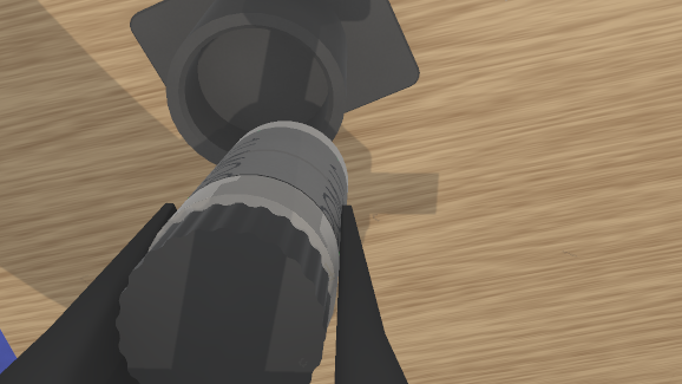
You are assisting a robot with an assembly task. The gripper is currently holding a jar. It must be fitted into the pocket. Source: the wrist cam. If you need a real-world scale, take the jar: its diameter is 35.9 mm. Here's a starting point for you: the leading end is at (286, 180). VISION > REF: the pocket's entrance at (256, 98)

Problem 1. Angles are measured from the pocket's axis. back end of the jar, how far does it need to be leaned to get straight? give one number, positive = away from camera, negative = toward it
+14°

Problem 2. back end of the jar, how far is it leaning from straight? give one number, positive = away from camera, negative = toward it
-14°
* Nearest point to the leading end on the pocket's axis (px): (243, 134)
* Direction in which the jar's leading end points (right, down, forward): [0.02, -0.12, 0.99]
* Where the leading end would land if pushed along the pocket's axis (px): (294, 140)

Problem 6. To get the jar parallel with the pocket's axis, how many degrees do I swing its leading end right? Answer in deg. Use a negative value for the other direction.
-5

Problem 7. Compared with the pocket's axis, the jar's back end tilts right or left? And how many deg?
Left, 5°
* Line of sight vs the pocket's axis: 27°
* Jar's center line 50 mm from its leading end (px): (254, 252)
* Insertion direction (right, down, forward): [0.00, -0.37, 0.93]

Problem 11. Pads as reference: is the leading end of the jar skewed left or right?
Right
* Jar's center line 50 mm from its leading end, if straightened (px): (262, 308)
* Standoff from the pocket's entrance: 23.4 mm

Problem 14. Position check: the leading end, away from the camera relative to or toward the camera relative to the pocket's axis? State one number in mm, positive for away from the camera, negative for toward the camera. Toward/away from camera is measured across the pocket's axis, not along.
11.5

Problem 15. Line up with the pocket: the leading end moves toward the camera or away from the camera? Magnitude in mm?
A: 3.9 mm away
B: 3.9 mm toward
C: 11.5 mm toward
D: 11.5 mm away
C
